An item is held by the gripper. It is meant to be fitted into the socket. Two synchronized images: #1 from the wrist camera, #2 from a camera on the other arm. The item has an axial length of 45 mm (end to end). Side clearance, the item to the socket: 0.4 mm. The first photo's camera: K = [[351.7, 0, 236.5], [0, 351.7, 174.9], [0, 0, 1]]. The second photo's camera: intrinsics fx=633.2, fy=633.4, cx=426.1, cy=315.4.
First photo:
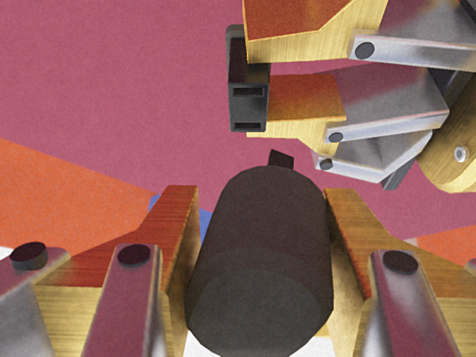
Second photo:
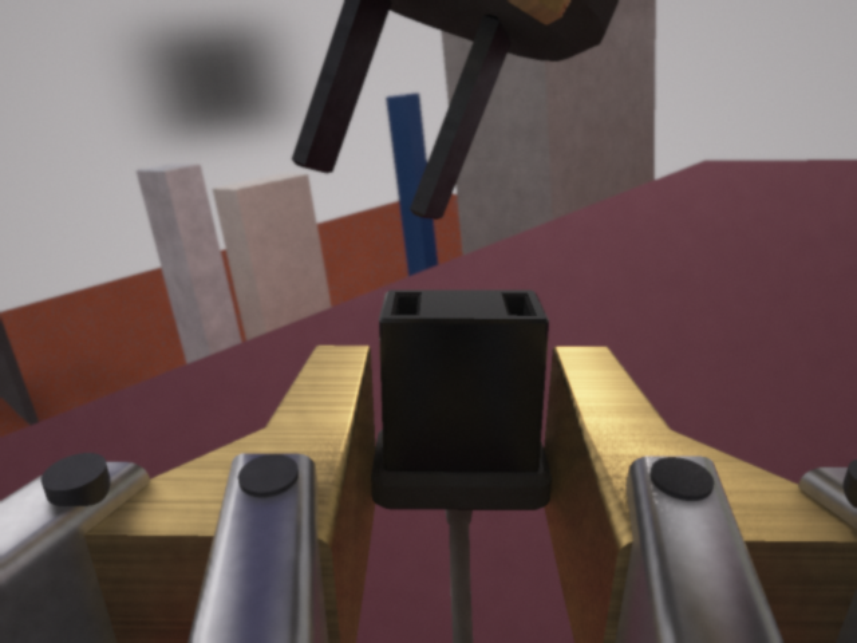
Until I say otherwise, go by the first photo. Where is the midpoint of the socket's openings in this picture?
(248, 110)
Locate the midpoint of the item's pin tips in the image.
(272, 173)
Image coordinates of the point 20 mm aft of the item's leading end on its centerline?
(265, 222)
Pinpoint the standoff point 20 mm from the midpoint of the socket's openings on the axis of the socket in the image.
(247, 171)
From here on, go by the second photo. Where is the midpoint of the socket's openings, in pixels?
(462, 303)
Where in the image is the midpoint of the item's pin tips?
(367, 192)
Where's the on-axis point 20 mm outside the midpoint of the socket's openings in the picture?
(465, 120)
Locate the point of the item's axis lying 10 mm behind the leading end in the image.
(404, 91)
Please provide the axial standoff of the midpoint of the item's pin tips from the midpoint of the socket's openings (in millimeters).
14 mm
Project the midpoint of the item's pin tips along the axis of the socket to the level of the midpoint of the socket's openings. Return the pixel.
(372, 324)
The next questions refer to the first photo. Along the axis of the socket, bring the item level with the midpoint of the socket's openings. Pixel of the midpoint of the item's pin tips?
(270, 134)
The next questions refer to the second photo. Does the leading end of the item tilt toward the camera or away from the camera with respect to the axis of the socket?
Toward
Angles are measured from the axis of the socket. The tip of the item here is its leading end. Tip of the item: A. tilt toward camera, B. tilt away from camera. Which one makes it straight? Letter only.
B
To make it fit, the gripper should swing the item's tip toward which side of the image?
Right
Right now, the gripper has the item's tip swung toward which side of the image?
Left
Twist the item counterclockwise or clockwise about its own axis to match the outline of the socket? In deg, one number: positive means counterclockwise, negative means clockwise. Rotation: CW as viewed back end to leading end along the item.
18
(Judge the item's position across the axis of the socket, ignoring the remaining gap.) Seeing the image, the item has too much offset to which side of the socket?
The left
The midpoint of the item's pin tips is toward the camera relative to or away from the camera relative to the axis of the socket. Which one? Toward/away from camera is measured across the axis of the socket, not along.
Toward
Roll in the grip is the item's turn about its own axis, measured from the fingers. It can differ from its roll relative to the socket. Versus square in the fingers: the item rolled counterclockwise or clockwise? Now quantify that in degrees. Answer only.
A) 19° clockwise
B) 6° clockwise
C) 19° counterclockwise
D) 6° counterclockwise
A
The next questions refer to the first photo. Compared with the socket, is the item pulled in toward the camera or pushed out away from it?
Pushed out
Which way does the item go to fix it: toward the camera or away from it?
Toward the camera, 10 mm.
